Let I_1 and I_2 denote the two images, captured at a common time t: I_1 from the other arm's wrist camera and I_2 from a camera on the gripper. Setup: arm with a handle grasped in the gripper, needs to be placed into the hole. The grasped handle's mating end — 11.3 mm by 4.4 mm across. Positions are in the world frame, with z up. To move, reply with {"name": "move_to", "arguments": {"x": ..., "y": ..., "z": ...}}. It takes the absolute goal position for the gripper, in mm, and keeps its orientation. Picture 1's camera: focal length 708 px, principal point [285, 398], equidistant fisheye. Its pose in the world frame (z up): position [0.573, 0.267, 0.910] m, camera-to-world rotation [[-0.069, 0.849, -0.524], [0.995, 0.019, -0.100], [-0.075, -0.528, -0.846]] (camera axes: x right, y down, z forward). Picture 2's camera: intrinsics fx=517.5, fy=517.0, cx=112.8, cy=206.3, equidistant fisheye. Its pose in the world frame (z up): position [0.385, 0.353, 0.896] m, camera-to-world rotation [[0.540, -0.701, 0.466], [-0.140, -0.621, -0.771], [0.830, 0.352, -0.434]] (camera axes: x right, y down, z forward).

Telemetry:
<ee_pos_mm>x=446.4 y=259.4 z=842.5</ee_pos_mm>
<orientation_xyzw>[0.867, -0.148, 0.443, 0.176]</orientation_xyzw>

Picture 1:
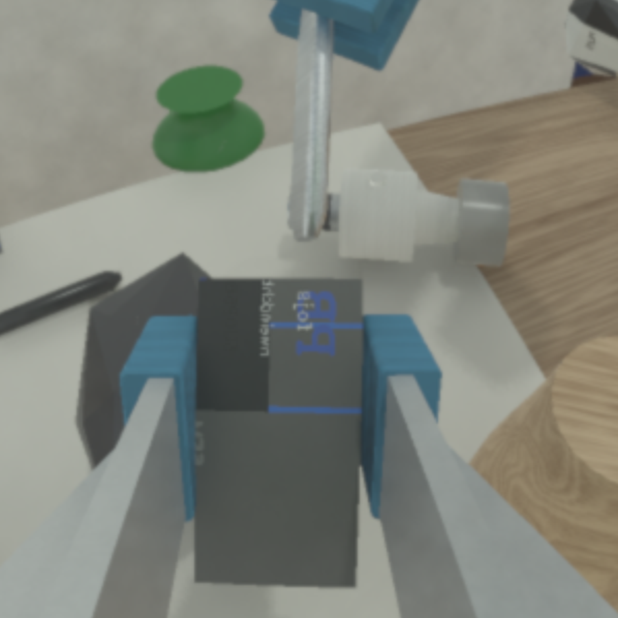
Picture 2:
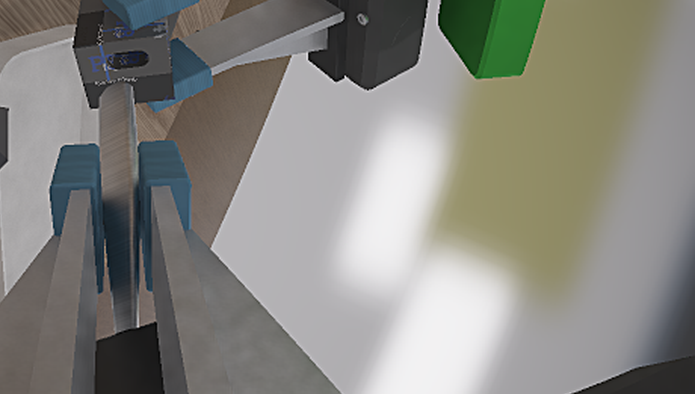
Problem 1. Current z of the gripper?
842.5 mm
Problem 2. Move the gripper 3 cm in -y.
{"name": "move_to", "arguments": {"x": 446.4, "y": 229.4, "z": 842.5}}
